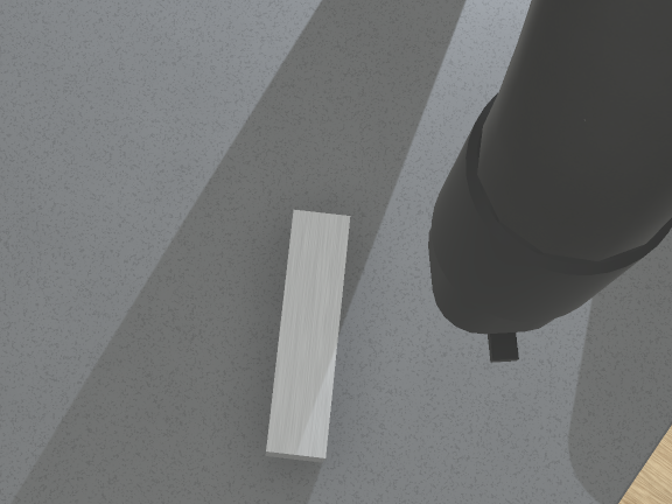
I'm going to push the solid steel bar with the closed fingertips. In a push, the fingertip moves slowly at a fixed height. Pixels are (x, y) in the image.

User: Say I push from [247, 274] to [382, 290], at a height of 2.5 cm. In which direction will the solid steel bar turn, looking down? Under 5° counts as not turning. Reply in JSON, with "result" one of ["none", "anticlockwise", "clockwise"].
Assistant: {"result": "clockwise"}
